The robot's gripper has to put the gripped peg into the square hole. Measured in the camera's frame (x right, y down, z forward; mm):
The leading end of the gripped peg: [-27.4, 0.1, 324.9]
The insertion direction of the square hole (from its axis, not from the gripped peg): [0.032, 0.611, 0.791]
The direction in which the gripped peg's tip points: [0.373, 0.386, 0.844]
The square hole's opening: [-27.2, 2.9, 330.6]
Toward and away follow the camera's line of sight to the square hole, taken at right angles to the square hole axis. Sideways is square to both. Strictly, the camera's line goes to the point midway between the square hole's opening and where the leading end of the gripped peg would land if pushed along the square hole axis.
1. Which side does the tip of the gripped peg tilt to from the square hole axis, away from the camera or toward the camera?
Away

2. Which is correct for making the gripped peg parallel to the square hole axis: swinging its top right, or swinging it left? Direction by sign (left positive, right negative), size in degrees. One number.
-22

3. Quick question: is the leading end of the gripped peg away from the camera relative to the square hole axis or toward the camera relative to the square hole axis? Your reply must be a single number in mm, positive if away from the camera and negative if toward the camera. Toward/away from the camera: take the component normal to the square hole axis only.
-1.3
